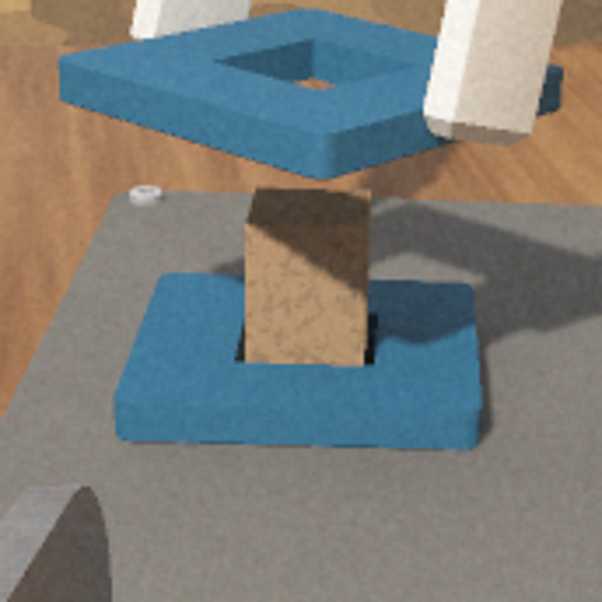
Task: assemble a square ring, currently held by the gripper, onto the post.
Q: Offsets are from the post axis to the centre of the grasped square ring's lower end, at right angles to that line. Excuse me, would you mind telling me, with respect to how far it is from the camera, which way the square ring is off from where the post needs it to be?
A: Too near the camera
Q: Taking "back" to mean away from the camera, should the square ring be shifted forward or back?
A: back
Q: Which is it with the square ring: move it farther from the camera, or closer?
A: Move it farther from the camera, 4.9 mm.
